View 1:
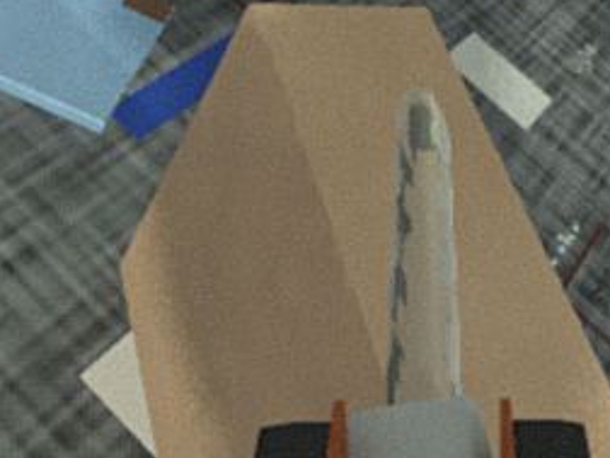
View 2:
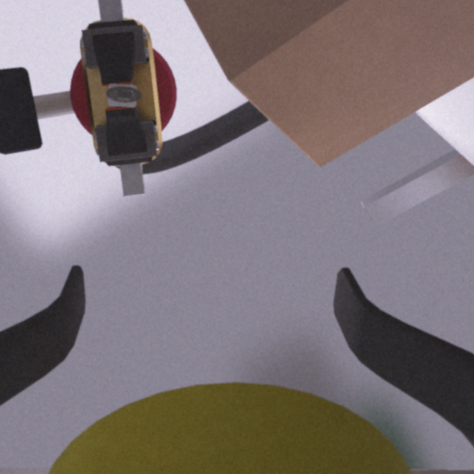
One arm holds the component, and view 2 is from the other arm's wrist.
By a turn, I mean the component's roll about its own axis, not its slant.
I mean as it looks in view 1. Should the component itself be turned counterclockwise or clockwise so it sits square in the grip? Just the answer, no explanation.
clockwise
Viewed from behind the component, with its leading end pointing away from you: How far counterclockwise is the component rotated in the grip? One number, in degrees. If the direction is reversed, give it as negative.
9
